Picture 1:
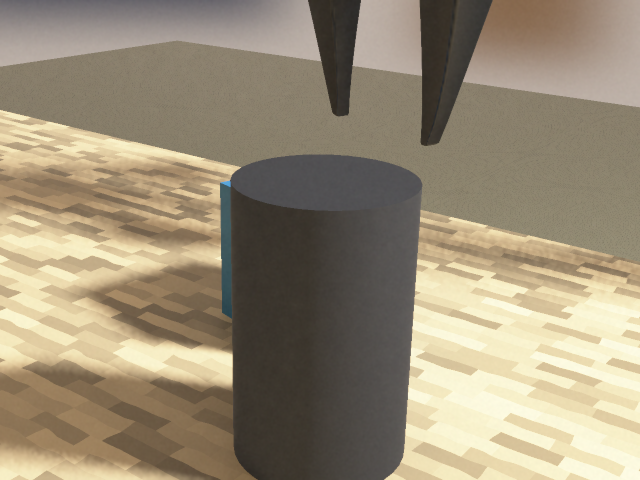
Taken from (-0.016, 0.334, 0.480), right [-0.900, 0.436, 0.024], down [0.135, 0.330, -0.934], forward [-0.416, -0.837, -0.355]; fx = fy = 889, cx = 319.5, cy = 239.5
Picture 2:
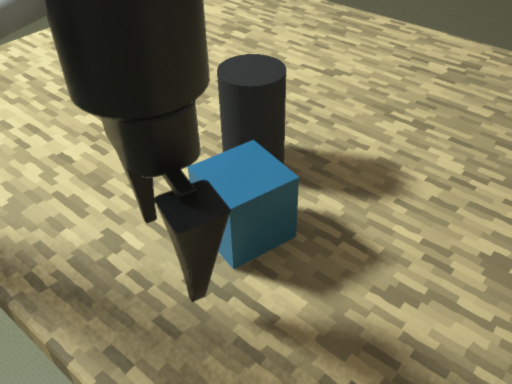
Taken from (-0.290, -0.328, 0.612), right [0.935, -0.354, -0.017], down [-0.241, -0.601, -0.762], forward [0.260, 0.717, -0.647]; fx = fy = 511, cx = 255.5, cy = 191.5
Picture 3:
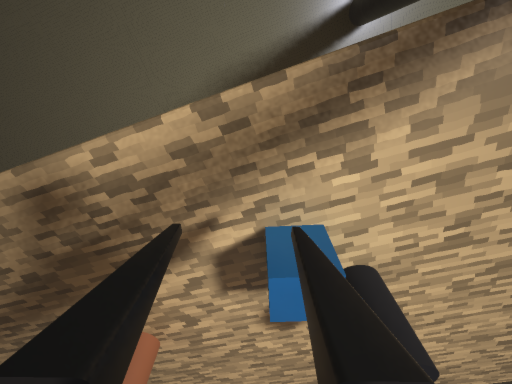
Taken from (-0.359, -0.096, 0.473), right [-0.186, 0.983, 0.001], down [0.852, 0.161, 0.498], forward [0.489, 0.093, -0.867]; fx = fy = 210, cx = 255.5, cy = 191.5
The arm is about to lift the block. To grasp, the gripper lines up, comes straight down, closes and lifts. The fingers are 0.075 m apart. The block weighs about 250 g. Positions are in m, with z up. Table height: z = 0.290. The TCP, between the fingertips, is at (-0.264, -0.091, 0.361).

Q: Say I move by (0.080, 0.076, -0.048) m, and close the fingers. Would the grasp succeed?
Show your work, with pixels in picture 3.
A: Open fingertips: (264, 265) and (331, 267)
Their height above the table: 0.023 m
Way in: clear.
The fingers overlap it by 0.044 m from their tips.
Width at the pads: 0.065 m
Once gripped, the pads press on it about 5° from head-on.
Weight: about 250 g
Center of mass: (298, 270), 0.006 m horizontally from the middle of where it's gripped
The pads can hold that.
Answer: Yes

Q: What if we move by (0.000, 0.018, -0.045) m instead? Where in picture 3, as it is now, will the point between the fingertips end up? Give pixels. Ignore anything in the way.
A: (261, 198)

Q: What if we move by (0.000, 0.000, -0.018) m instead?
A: (238, 213)

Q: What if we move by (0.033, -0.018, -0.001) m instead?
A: (206, 258)

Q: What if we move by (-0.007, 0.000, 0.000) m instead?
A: (238, 221)

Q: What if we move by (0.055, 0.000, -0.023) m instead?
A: (230, 259)

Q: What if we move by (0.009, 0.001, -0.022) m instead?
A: (239, 220)

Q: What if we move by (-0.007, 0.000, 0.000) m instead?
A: (238, 221)
